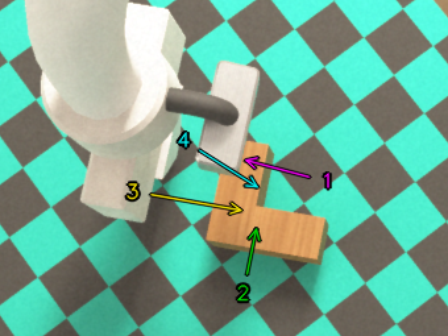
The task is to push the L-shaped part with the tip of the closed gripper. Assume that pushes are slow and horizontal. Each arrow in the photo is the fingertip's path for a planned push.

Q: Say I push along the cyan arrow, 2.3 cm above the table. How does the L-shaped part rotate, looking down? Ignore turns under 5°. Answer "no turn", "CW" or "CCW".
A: CW
